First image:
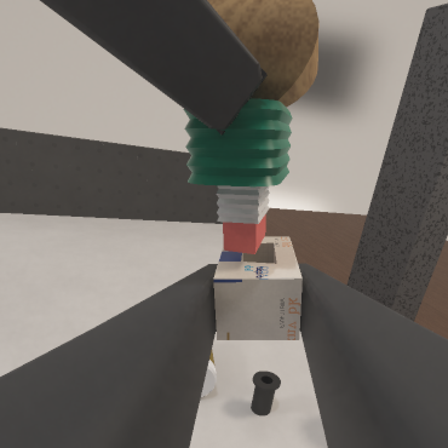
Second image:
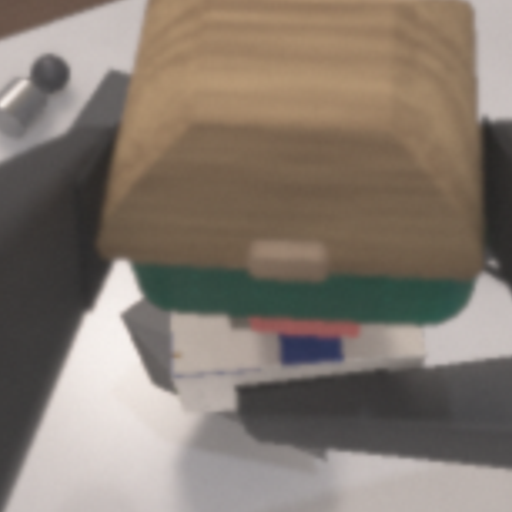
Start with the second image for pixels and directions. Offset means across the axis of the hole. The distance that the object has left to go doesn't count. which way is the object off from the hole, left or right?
right
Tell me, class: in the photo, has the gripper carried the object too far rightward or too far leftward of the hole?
It has carried it too far rightward.
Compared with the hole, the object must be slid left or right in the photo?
Left
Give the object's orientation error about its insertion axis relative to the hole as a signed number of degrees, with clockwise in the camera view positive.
8.6°
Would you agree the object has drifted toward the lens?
Yes
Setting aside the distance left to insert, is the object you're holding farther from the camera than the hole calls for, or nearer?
Nearer
